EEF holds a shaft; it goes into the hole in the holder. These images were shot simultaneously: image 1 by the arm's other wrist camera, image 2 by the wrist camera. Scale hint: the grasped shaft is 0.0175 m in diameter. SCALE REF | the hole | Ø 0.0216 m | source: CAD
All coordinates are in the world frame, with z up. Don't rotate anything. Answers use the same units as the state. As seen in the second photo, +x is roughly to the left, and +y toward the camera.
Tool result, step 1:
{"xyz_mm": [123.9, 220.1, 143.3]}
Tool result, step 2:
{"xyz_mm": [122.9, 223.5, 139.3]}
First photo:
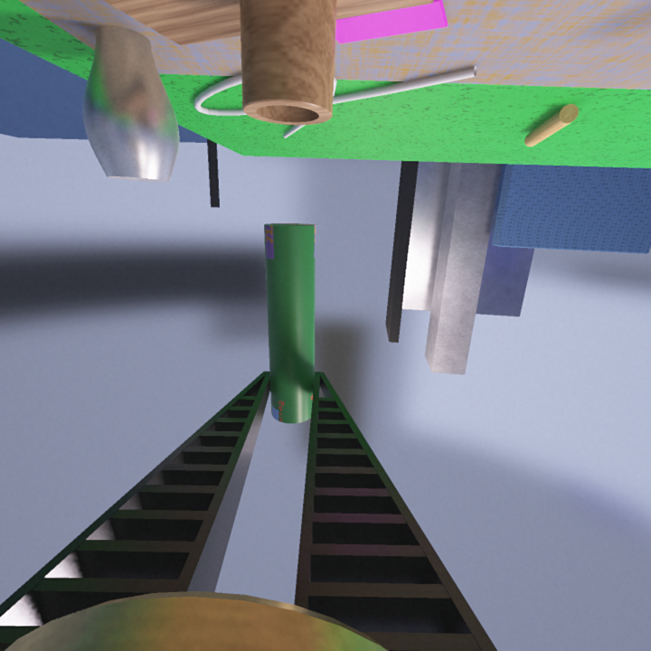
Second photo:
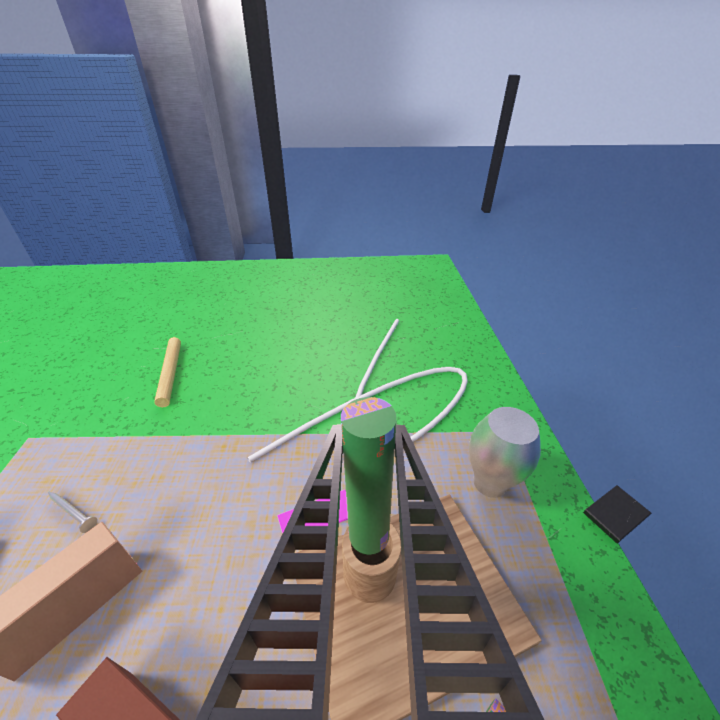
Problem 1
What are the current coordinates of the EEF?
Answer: [122.9, 223.5, 139.3]

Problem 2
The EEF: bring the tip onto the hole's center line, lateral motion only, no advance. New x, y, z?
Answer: [121.0, 211.0, 139.3]

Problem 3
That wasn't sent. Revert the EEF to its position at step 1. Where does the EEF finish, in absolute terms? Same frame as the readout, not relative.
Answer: [123.9, 220.1, 143.3]

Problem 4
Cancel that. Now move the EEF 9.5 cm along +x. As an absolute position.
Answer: [217.9, 223.5, 139.3]
